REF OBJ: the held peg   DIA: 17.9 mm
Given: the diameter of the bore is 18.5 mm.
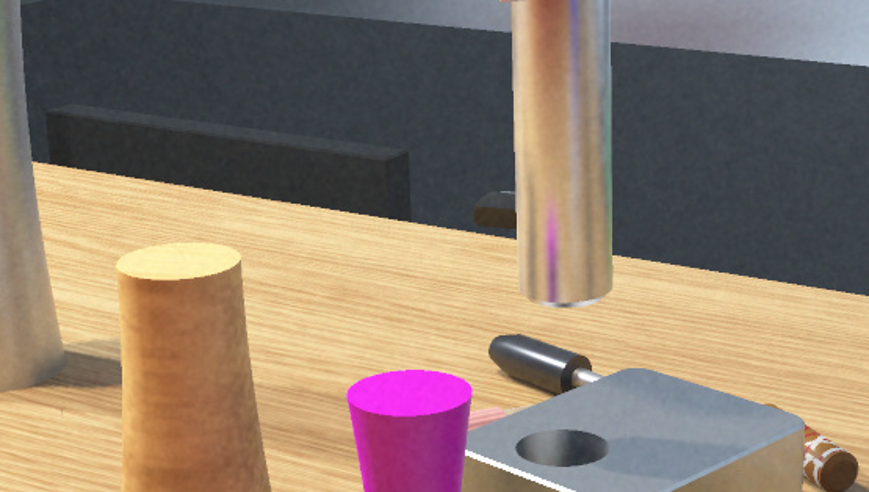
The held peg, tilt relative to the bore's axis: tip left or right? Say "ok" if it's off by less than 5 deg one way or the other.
ok
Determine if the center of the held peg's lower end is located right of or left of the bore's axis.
Right
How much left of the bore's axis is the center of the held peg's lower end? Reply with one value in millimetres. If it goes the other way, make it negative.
-1
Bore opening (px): [562, 447]
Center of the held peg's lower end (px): [565, 294]
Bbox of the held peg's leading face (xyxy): [526, 282, 604, 307]
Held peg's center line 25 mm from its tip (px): [563, 167]
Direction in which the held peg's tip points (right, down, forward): [0.03, 0.94, 0.34]
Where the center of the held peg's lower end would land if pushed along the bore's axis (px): [566, 448]
